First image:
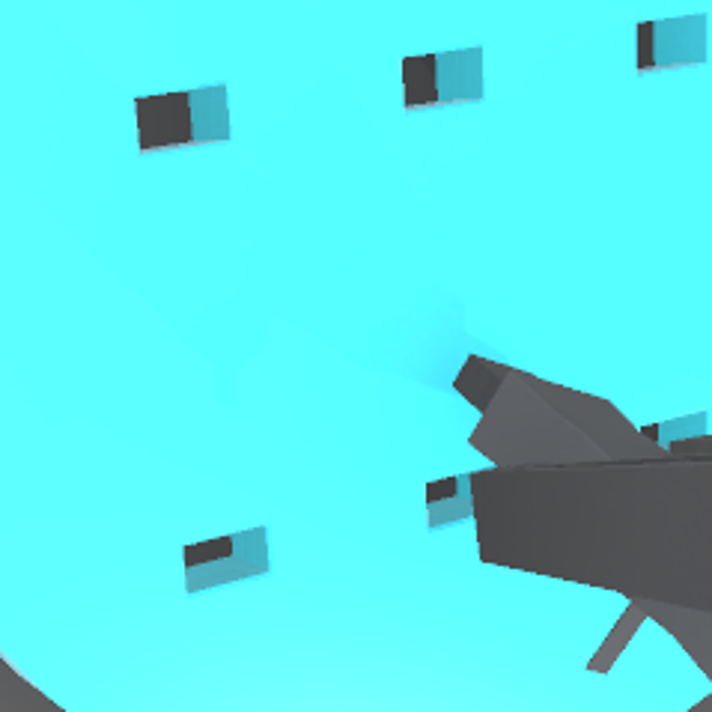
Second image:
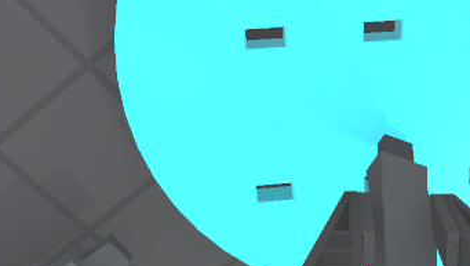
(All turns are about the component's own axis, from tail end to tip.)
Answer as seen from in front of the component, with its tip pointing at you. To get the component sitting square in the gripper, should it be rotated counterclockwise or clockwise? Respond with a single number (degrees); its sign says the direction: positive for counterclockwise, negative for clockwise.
-23.5
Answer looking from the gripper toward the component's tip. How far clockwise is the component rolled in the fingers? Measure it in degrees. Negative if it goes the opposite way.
23.5
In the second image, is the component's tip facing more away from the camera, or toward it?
Away
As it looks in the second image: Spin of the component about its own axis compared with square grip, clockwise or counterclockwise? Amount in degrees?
Clockwise, 23.5°
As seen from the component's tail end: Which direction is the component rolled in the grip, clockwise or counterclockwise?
Clockwise
